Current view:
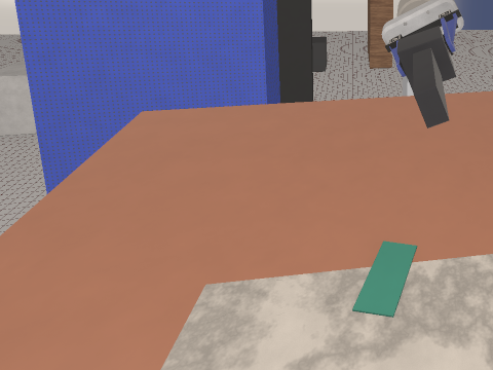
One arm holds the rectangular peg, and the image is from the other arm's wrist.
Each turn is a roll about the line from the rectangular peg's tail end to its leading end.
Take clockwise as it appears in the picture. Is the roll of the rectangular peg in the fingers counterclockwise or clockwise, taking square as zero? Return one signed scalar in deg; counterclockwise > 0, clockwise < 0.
-8
